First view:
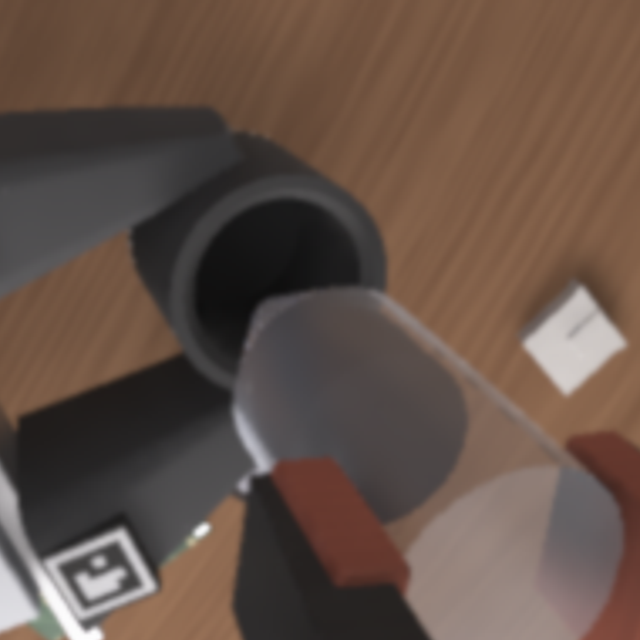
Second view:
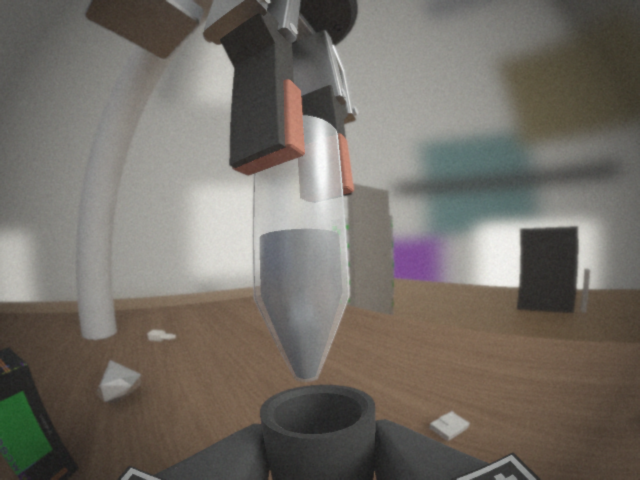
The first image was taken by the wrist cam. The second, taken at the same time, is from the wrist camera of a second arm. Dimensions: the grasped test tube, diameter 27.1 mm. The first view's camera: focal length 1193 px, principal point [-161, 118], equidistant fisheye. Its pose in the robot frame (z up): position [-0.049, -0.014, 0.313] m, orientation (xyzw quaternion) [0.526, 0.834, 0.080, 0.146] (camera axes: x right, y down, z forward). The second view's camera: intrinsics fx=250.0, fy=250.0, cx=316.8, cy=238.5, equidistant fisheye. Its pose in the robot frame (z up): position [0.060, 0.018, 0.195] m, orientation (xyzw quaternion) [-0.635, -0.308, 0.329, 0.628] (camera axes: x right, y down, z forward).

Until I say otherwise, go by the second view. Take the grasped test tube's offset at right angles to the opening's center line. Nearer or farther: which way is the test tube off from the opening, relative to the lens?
Nearer

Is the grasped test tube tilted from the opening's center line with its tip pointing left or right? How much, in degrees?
Left, 1°

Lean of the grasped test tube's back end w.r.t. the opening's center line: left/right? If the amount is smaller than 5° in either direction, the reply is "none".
none
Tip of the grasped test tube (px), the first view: [274, 319]
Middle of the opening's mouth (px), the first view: [282, 288]
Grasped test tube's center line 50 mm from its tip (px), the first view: [410, 477]
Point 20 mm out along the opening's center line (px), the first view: [324, 333]
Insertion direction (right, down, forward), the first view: [0.04, -0.19, 0.98]
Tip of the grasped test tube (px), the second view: [306, 377]
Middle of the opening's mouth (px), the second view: [317, 406]
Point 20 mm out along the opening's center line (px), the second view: [313, 351]
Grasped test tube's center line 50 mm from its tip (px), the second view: [298, 208]
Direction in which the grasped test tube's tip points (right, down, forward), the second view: [0.05, 0.98, -0.17]
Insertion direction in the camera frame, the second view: [0.06, 0.99, -0.16]
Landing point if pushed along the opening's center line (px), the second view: [309, 414]
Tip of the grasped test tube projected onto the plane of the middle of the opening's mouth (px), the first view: [249, 290]
